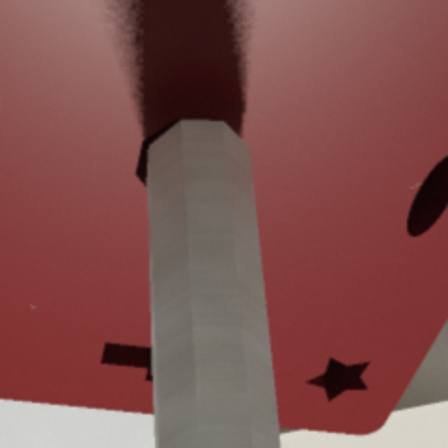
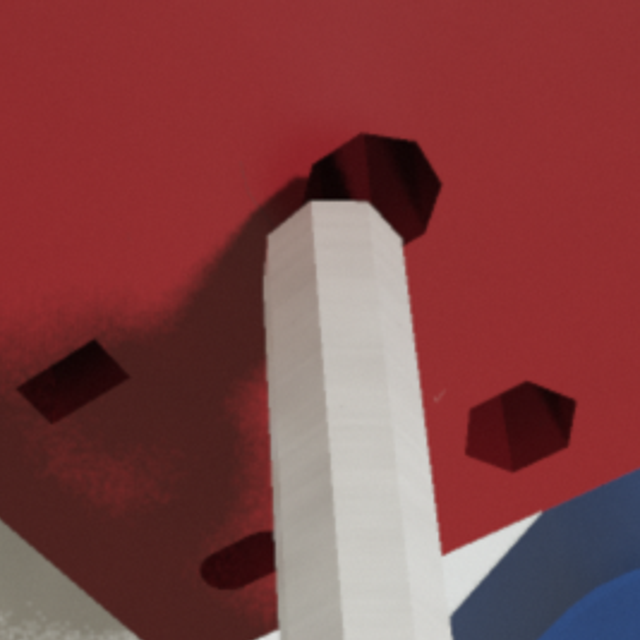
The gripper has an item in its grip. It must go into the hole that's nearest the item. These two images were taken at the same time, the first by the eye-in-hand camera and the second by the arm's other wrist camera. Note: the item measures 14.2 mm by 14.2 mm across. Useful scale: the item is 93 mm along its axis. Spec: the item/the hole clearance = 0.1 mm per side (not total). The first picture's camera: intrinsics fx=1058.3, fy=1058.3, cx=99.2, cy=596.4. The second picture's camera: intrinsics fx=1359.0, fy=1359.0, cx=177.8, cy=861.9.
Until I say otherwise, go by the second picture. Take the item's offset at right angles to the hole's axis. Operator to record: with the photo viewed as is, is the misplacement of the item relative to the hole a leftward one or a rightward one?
Leftward
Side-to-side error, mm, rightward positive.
-4.8 mm
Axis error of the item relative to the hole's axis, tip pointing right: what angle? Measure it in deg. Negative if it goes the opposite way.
0
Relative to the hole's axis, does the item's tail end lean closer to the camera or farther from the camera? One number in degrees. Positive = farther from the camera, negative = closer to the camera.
0
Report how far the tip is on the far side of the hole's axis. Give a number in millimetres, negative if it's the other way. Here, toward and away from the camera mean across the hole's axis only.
1.9
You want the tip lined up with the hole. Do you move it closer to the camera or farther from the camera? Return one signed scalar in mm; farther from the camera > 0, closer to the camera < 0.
-1.9
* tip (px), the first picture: (197, 164)
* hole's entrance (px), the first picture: (185, 163)
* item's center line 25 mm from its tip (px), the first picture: (205, 289)
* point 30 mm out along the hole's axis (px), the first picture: (194, 308)
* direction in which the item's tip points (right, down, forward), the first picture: [0.00, -0.86, 0.50]
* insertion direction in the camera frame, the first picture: [0.00, -0.86, 0.50]
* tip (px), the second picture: (331, 262)
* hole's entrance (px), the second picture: (369, 199)
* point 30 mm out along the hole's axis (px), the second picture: (391, 389)
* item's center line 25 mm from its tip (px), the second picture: (344, 424)
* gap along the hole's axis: 6.7 mm
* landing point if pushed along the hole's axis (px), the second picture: (327, 223)
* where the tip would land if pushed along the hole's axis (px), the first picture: (195, 134)
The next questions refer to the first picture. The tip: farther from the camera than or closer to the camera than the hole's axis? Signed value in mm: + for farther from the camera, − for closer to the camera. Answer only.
-4.9
